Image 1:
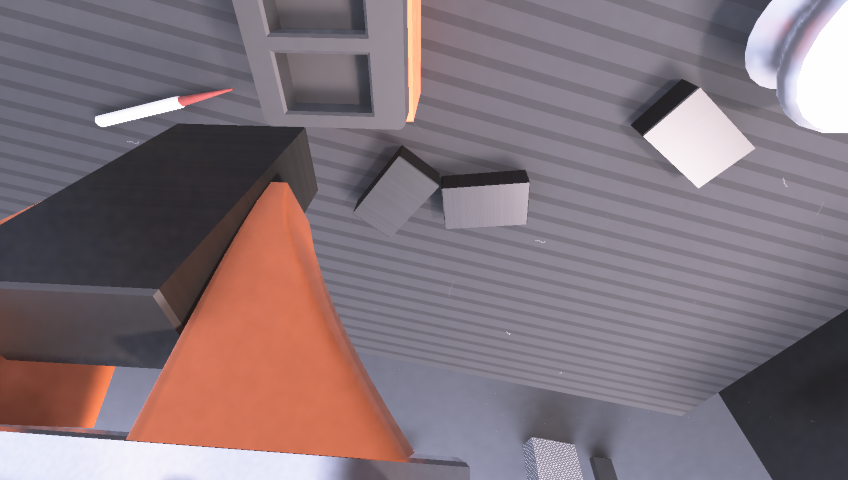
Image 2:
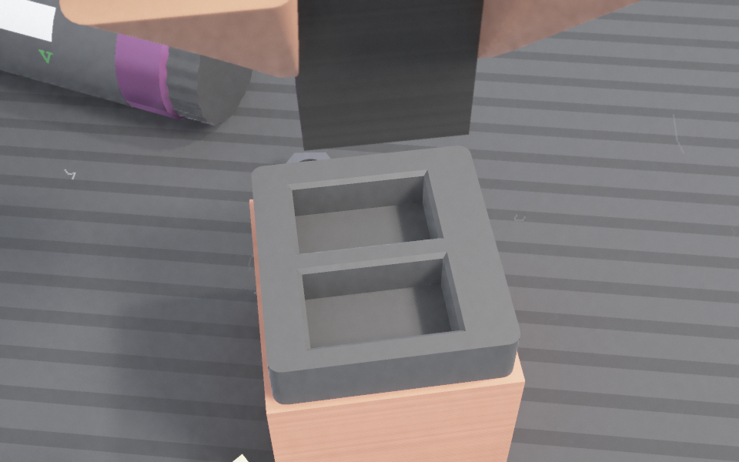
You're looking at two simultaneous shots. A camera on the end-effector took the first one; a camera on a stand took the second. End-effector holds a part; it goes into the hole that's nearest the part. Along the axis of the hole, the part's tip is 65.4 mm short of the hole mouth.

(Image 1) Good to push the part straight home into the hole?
Yes. It's lined up and straight, so push it straight in.
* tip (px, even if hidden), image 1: (252, 157)
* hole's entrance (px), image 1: (324, 84)
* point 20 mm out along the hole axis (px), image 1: (308, 99)
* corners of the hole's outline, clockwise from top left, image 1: (273, 53), (366, 55), (371, 114), (286, 111)
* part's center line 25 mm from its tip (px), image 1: (198, 210)
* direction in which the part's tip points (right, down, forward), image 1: [0.06, -0.61, 0.79]
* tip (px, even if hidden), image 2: (380, 113)
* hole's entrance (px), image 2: (379, 299)
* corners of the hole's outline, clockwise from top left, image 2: (301, 271), (443, 255), (460, 327), (310, 345)
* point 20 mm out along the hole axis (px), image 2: (379, 249)
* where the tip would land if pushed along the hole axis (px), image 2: (379, 303)
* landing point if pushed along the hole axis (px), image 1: (324, 88)
